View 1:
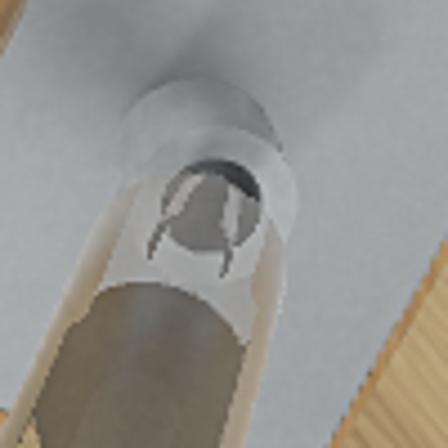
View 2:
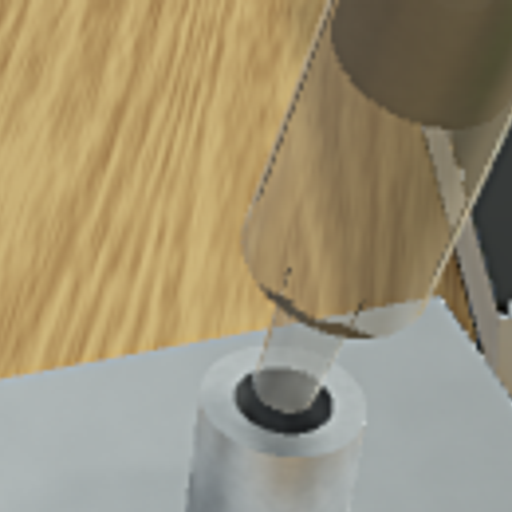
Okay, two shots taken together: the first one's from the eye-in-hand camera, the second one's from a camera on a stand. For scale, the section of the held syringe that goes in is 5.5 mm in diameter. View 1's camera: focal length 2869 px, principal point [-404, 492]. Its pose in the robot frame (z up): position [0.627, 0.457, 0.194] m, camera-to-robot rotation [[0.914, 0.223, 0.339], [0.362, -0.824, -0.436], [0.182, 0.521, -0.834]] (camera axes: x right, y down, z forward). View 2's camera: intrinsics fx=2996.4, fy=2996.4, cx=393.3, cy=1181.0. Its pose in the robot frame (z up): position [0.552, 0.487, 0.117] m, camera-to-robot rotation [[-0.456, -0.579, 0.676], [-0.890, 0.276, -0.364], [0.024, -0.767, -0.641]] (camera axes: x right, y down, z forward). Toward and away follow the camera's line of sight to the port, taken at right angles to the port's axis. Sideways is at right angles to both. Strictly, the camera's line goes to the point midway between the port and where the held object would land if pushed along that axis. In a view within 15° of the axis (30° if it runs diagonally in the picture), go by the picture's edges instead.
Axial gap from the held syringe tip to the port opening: 2.2 mm

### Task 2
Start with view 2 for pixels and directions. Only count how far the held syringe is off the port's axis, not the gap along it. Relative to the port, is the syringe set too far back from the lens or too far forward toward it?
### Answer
Too far forward toward the lens, 1.2 mm.

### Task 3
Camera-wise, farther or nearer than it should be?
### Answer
Nearer
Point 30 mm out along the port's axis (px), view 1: [269, 380]
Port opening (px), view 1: [211, 206]

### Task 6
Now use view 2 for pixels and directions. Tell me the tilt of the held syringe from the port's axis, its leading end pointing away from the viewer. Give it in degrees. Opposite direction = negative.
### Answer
8.5

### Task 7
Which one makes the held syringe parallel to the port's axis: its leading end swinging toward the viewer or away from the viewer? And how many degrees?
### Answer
8.5° toward
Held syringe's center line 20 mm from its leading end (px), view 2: [368, 184]
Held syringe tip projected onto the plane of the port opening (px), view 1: [203, 192]
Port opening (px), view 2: [283, 400]
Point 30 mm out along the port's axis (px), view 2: [340, 21]
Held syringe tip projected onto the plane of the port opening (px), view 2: [280, 411]
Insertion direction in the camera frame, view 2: [-0.15, 0.58, 0.80]
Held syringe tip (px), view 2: [283, 387]
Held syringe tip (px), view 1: [207, 203]
